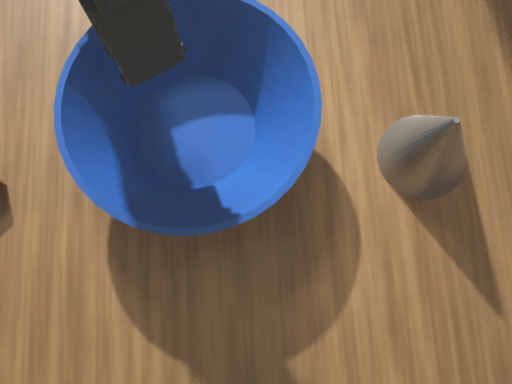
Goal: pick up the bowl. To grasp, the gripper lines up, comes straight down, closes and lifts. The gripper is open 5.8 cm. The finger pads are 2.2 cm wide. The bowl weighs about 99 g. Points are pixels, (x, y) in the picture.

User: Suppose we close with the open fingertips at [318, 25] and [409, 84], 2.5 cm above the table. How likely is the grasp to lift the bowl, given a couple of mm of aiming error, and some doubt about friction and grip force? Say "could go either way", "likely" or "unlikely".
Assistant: unlikely
